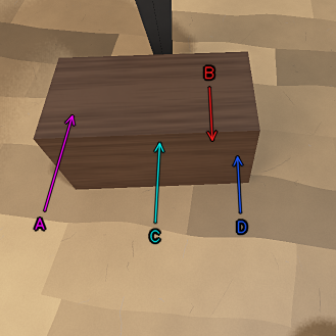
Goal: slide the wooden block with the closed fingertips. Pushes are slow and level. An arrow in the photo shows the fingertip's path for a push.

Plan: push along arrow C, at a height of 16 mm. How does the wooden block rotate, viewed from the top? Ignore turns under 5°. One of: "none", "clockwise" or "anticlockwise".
none
